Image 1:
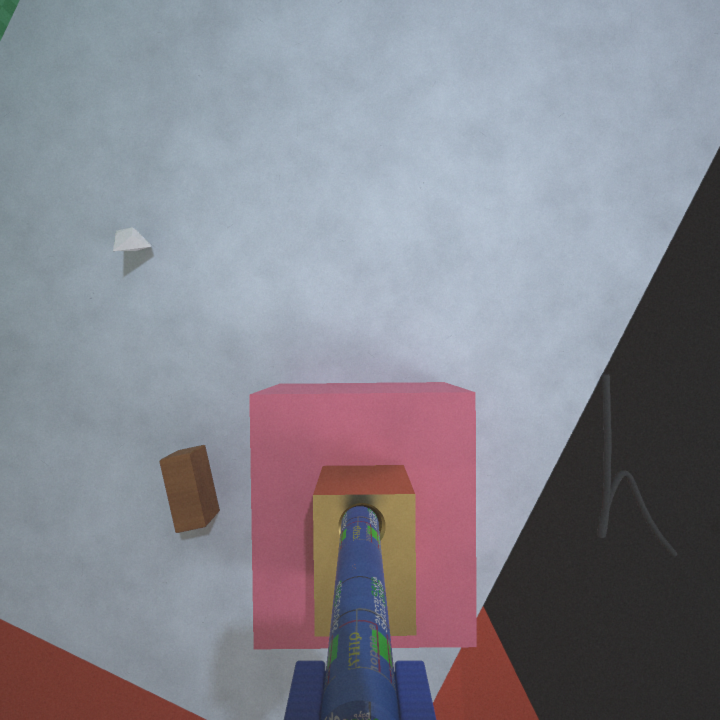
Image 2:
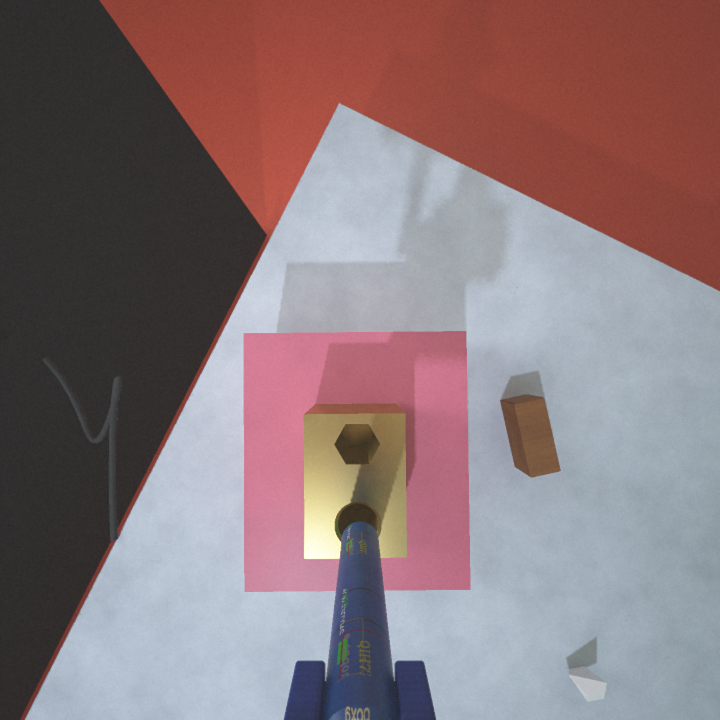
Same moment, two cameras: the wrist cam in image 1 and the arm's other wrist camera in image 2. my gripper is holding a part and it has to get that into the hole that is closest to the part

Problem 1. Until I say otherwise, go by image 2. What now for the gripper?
Move the part 1.3 mm left and 5.0 mm to the near side. Then push it straight in.
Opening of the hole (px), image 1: (362, 526)
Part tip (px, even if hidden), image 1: (359, 522)
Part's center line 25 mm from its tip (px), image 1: (359, 551)
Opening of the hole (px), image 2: (357, 525)
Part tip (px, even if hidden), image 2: (360, 538)
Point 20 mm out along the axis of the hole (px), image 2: (357, 545)
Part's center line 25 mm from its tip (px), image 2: (360, 566)
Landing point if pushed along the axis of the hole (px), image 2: (360, 534)
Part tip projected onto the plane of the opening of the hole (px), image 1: (359, 518)
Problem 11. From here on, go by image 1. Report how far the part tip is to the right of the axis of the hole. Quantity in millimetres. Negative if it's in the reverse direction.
-1.2
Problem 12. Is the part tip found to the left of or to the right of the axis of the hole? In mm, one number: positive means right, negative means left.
-1.2
